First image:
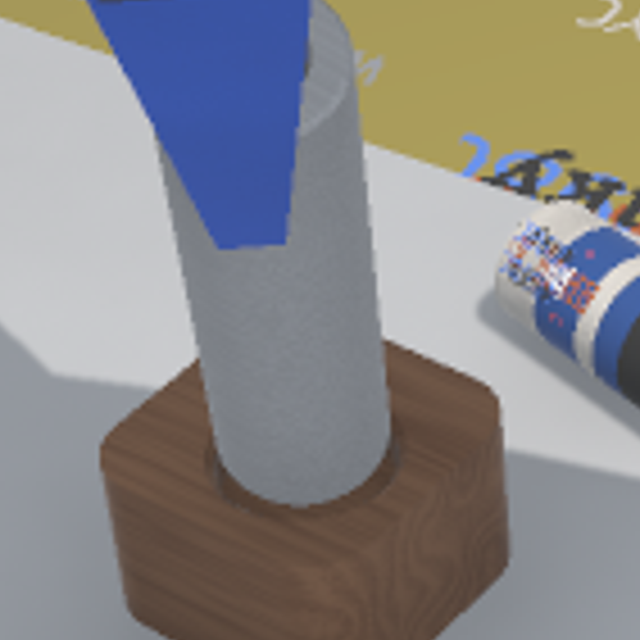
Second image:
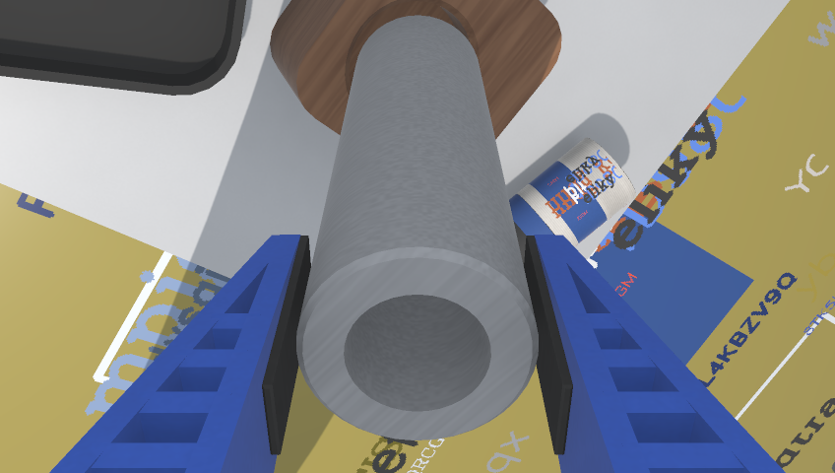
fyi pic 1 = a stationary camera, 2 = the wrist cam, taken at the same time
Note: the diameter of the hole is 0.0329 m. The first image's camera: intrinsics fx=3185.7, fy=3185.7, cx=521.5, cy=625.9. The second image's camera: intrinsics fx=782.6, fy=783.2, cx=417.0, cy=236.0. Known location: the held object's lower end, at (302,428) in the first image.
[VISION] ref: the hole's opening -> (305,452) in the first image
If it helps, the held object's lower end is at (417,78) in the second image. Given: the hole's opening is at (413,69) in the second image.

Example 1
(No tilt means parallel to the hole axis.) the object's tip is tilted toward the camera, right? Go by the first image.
no
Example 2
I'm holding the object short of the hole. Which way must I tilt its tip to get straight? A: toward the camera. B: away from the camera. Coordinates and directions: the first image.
A
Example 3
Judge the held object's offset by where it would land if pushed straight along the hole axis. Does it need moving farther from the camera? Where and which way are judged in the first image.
Yes.
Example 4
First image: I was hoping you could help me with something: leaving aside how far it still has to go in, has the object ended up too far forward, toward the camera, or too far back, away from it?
forward
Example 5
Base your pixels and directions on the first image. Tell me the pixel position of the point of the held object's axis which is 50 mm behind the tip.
(279,272)
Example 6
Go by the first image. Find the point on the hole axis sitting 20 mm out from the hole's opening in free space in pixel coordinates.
(294,364)
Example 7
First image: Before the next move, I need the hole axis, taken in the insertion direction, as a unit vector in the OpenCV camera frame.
[0.05, 0.72, 0.69]
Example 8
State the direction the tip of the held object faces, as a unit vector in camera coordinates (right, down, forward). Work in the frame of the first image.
[0.01, 0.44, 0.90]
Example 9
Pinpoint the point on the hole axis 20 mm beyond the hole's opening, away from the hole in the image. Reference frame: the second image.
(443,94)
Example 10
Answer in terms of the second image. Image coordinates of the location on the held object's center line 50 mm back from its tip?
(417,164)
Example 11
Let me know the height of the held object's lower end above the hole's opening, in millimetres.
6.9 mm
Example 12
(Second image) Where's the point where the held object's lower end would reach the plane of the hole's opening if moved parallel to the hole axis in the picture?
(408,70)
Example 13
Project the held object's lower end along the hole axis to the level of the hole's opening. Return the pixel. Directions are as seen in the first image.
(306,458)
